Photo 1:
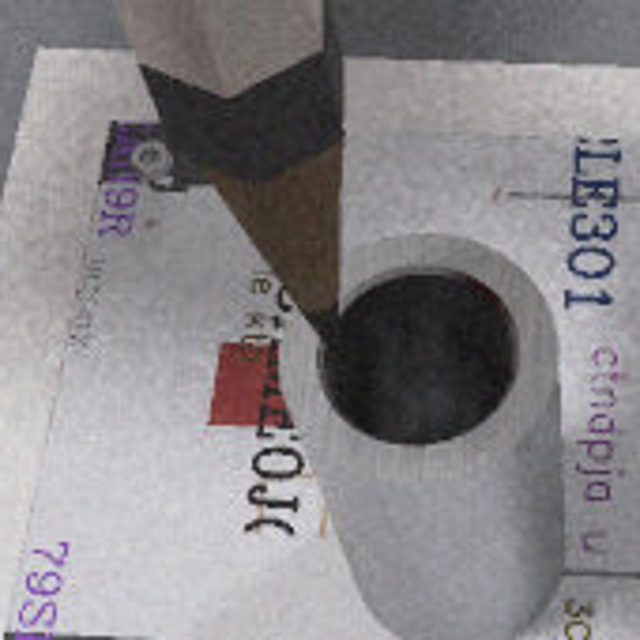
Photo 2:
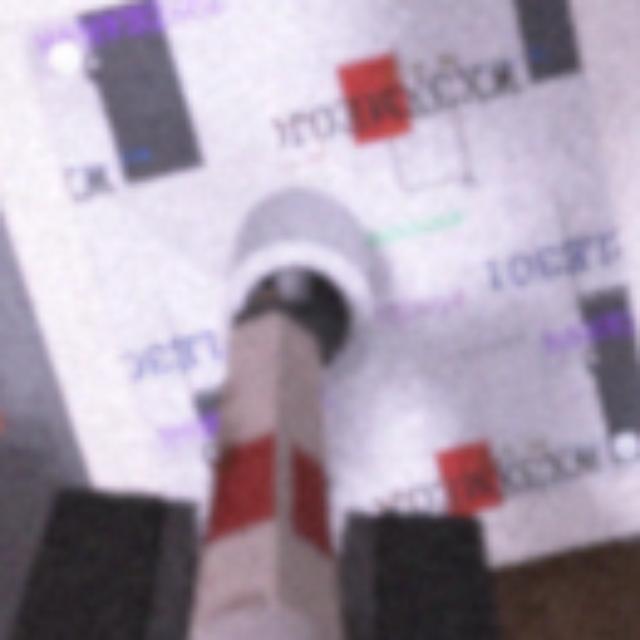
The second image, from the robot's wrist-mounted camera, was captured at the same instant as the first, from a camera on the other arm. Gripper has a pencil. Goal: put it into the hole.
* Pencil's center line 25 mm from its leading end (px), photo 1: [259, 105]
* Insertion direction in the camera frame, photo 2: [-0.06, -0.32, 0.94]
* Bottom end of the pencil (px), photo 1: [330, 340]
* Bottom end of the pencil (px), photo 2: [272, 290]
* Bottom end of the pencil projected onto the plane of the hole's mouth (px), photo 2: [273, 282]
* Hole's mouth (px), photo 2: [296, 320]
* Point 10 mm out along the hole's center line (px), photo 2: [295, 341]
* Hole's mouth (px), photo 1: [418, 353]
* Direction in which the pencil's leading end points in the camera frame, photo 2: [-0.09, -0.31, 0.95]
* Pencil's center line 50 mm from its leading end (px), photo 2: [269, 410]
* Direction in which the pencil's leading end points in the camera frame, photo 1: [0.05, 0.44, 0.90]
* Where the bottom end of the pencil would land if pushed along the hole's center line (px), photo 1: [339, 369]
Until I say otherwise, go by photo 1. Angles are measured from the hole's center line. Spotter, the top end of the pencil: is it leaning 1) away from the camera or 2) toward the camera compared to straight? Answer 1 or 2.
1
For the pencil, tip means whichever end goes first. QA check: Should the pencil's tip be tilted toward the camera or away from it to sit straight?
The tip should be tilted 2° away from the camera.
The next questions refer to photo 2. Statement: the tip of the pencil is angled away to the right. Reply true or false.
false
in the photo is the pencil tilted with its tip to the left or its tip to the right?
left
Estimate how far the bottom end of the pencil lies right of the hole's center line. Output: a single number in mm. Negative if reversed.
-2.8
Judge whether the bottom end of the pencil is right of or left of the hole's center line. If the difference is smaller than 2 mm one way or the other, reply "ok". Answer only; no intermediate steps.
Left
